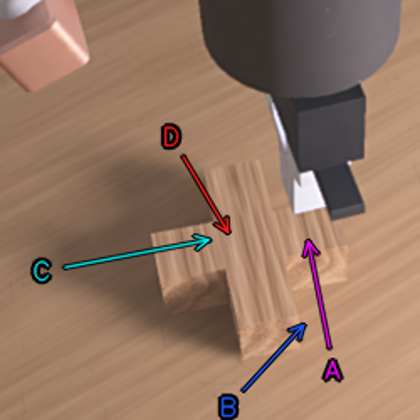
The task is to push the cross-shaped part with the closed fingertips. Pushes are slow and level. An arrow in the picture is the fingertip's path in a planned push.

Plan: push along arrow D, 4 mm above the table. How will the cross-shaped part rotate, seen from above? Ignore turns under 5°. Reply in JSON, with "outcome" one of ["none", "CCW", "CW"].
{"outcome": "none"}
